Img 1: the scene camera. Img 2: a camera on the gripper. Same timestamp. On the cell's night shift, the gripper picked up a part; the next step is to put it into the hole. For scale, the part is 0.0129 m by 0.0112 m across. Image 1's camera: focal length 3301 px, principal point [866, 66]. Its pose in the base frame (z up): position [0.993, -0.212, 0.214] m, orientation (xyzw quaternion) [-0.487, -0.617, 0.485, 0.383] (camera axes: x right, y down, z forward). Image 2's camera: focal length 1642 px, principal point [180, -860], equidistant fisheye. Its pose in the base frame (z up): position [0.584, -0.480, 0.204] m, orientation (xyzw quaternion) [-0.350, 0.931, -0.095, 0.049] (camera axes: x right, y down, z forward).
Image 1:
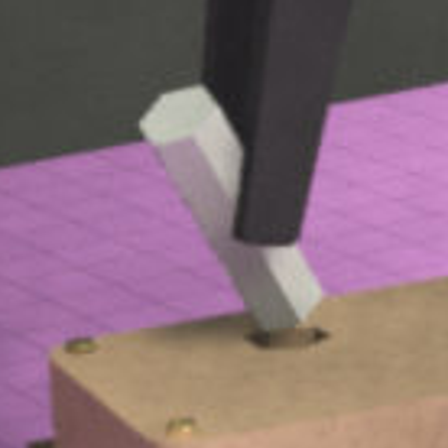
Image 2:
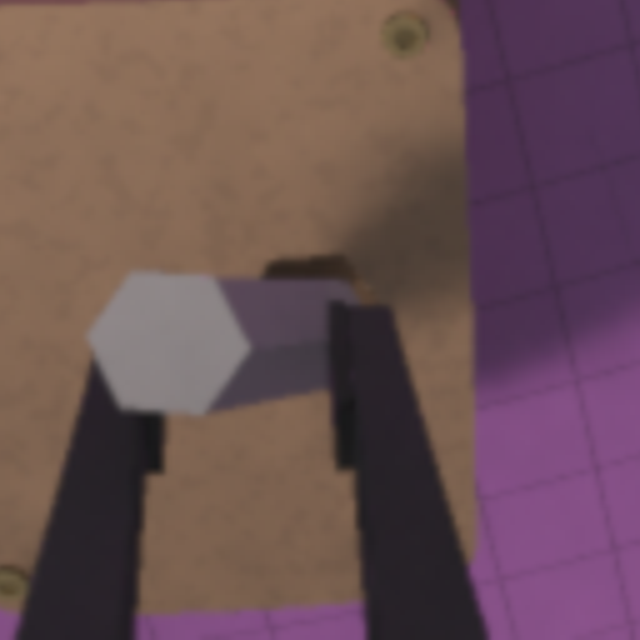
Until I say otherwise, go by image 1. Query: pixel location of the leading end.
[286, 302]

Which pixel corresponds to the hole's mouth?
[287, 336]

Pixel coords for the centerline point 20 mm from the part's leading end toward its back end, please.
[238, 219]

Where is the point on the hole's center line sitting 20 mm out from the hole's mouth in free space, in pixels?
[281, 217]

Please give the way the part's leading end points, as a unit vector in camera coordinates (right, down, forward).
[0.26, 0.70, 0.66]

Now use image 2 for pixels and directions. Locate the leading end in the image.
[313, 332]

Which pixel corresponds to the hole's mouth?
[309, 306]

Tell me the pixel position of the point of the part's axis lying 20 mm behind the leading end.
[255, 337]

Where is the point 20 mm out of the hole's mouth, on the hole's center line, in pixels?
[319, 402]

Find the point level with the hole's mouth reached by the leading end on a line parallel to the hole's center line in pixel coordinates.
[310, 307]

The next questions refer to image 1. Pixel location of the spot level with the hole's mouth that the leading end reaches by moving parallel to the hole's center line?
[287, 336]

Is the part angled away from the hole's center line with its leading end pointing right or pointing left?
Right

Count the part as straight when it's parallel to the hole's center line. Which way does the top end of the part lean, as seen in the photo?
Left

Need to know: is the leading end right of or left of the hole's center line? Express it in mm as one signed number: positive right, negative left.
0.1

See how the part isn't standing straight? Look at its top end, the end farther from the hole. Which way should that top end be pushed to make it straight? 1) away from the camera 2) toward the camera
1

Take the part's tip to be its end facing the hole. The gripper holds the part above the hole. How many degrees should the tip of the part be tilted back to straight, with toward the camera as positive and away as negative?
+26.8°

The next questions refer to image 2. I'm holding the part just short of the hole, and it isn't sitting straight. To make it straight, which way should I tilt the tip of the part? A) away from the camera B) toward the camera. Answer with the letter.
B

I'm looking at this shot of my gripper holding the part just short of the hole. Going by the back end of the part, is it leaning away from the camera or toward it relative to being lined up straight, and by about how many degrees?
Toward the camera, 30.0°
